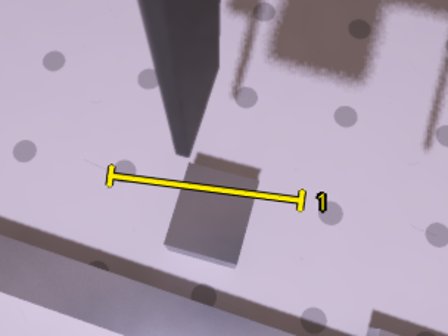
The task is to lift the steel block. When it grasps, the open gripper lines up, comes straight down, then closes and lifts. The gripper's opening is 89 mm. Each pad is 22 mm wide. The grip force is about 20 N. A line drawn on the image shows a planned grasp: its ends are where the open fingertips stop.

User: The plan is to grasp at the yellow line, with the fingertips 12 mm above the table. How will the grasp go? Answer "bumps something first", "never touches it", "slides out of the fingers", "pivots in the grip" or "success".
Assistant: success
